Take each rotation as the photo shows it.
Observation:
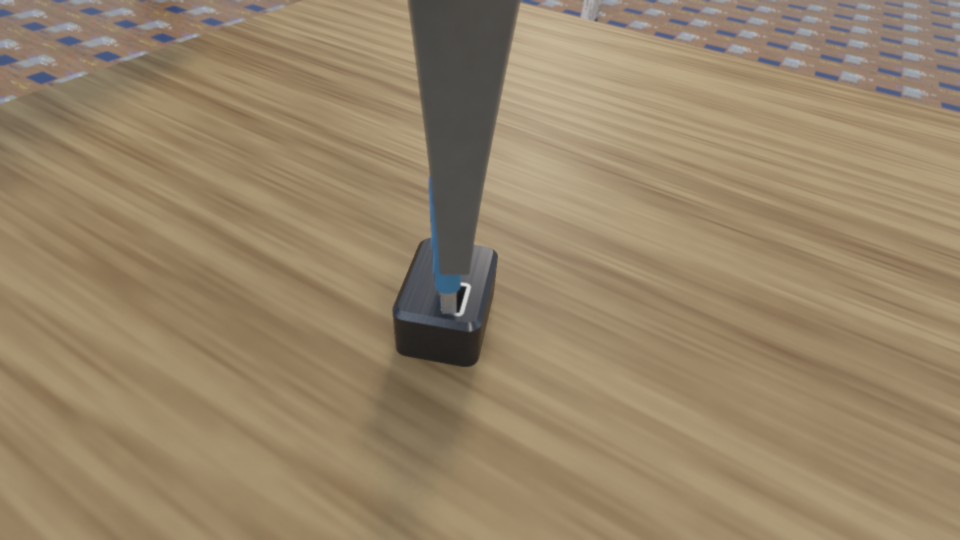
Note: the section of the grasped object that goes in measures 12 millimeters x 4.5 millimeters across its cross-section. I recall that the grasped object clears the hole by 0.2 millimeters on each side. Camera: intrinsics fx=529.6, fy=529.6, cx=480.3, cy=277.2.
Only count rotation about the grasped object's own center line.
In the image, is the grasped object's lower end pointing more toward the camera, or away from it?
Away
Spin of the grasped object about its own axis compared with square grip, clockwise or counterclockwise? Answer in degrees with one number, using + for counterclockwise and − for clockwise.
6
